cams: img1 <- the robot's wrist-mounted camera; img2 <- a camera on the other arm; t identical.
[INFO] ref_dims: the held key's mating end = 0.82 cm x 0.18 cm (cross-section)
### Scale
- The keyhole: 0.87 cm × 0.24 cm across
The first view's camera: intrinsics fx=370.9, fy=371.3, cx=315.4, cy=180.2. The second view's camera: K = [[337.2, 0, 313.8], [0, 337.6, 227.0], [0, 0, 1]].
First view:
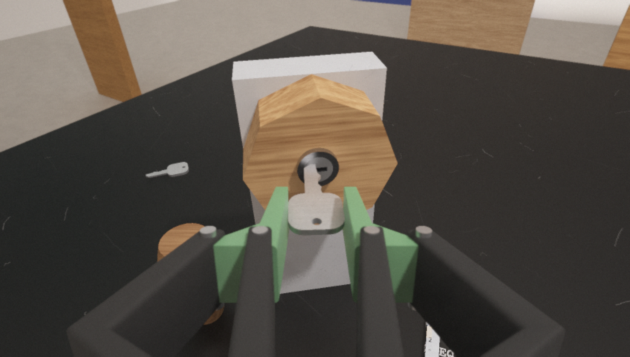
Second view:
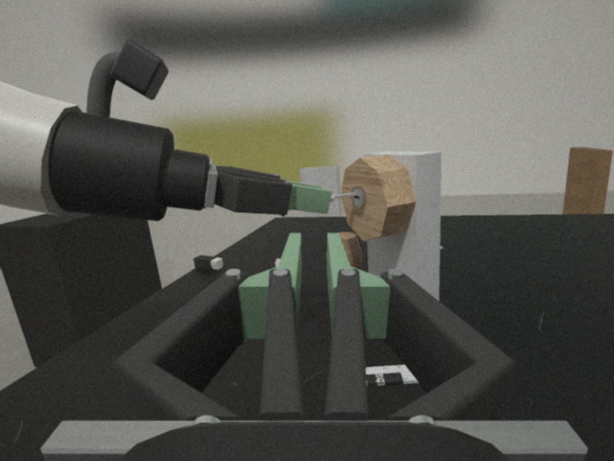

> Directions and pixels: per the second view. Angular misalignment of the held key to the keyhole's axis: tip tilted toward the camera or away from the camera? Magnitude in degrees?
toward, 6 degrees
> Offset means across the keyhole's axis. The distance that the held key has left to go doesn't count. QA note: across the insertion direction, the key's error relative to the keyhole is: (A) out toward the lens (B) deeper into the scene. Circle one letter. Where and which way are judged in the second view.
B
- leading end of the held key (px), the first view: [312, 166]
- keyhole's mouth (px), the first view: [318, 169]
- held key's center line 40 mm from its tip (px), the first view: [316, 224]
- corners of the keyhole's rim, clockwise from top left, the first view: [309, 168], [327, 166], [327, 170], [309, 172]
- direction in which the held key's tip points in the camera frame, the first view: [-0.05, -0.59, 0.81]
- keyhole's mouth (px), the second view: [356, 197]
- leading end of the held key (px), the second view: [354, 193]
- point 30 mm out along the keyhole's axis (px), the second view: [327, 202]
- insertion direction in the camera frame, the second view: [0.90, -0.18, 0.39]
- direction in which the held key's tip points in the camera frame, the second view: [0.94, -0.16, 0.30]
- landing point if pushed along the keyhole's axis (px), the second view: [355, 193]
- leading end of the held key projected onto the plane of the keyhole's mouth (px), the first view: [312, 165]
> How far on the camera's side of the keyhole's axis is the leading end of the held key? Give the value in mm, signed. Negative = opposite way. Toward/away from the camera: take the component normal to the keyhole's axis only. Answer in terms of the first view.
+3.2
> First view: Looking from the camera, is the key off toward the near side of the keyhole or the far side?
Near side
